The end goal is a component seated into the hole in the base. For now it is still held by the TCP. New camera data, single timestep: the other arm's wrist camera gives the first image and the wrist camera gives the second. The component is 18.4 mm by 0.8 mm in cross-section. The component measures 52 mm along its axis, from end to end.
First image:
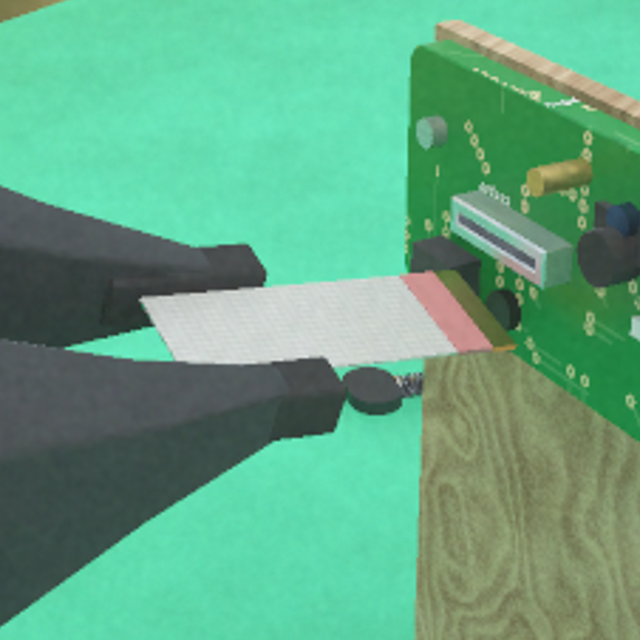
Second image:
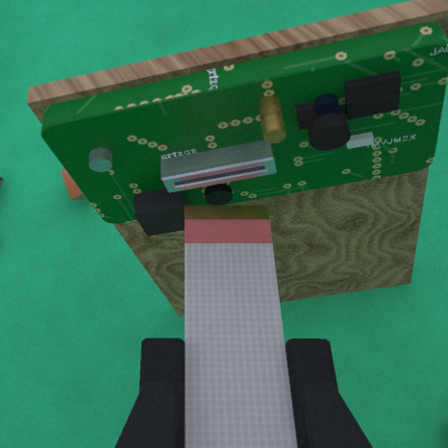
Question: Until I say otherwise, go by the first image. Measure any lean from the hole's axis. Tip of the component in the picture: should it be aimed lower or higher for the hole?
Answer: higher

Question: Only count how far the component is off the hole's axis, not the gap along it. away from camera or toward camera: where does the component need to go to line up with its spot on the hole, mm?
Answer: toward camera, 6.0 mm

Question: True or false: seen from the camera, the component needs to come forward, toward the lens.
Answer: True

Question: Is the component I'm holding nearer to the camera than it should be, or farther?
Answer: It's farther than it should be.

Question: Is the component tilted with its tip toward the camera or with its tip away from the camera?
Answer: It's tilted 2° with its tip away from the camera.

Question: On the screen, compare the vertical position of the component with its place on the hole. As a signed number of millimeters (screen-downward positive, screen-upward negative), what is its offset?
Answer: +9.2 mm

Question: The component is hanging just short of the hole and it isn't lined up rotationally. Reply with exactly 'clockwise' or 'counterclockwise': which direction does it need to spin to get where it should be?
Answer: counterclockwise
